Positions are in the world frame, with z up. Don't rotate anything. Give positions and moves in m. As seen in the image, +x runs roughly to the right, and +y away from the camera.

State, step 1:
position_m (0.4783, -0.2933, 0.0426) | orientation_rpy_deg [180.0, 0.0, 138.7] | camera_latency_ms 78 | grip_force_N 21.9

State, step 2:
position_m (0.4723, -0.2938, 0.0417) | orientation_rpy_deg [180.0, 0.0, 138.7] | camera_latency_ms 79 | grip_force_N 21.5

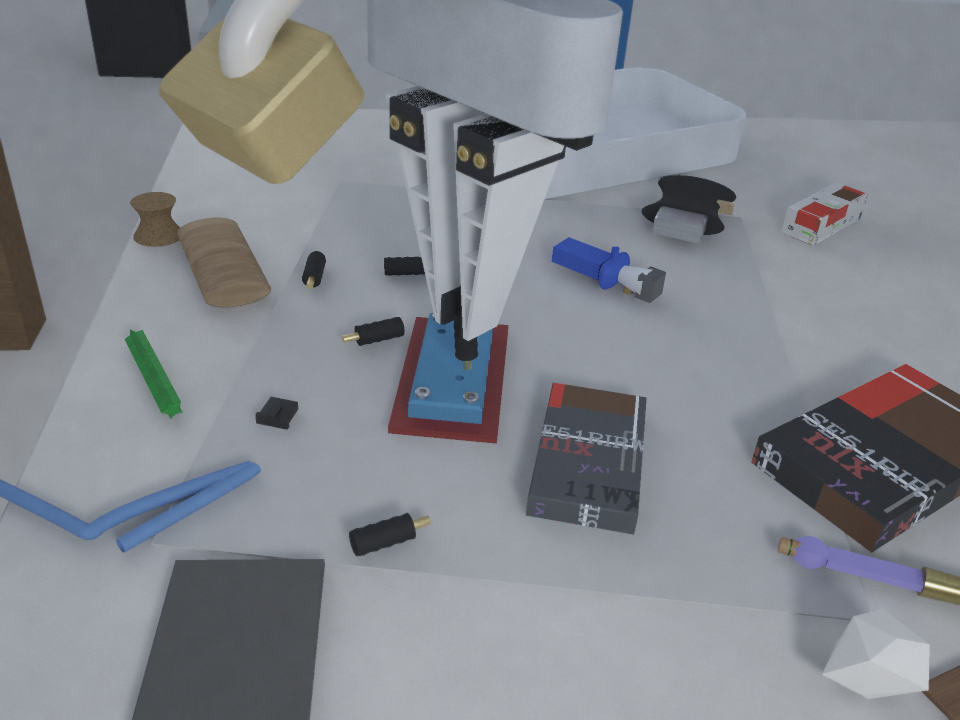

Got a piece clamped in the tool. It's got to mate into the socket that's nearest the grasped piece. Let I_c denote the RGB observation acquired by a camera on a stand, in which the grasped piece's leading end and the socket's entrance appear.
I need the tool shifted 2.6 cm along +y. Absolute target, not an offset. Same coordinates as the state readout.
(0.4723, -0.2678, 0.0417)
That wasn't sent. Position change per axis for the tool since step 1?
(-0.0060, -0.0005, -0.0009)
